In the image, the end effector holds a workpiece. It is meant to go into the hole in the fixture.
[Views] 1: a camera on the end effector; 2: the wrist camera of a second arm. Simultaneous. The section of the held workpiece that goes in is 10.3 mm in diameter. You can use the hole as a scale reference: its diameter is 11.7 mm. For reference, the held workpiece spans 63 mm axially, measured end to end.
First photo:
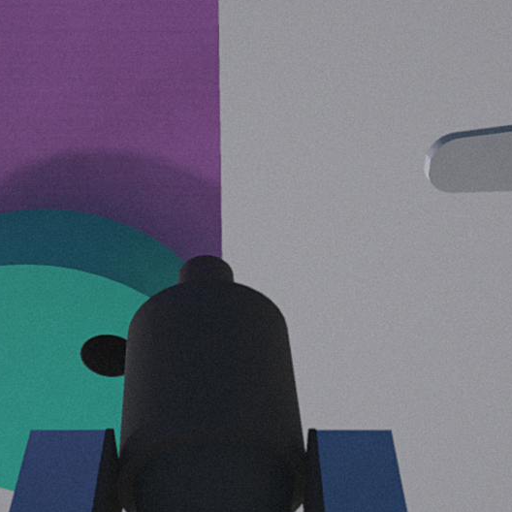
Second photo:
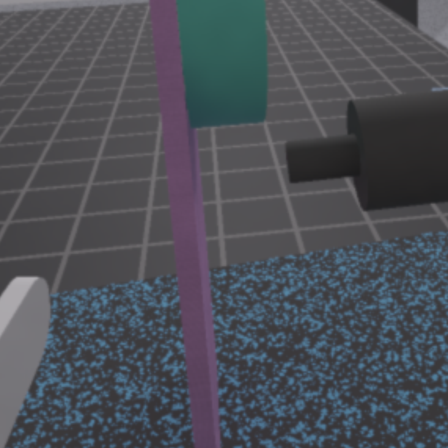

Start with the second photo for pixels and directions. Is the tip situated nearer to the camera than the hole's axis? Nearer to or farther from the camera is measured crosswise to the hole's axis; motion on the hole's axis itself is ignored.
Yes

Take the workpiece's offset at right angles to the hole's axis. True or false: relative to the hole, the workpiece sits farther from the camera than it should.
False

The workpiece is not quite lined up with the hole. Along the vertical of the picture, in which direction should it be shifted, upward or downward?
Upward

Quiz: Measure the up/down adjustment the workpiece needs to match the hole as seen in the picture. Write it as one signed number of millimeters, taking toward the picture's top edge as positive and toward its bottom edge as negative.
+30 mm

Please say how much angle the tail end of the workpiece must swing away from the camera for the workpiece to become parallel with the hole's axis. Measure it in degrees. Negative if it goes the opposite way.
3.8
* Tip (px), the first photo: [205, 275]
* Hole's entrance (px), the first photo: [109, 356]
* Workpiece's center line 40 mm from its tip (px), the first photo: [212, 451]
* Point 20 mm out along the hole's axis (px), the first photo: [96, 429]
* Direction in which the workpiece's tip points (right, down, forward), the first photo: [-0.05, -0.68, 0.73]
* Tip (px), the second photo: [287, 162]
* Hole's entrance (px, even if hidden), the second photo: [259, 47]
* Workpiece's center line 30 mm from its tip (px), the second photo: [409, 149]
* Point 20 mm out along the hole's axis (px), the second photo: [334, 41]
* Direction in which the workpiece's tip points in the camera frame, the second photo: [-0.99, 0.11, -0.03]
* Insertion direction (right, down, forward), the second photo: [-0.99, 0.08, -0.10]
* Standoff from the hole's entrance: 4 mm
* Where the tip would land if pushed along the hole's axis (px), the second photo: [272, 163]
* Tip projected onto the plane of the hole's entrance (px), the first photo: [206, 263]

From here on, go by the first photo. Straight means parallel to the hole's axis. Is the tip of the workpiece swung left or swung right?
It's swung left.

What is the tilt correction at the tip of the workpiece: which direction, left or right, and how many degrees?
Right, 3.4°
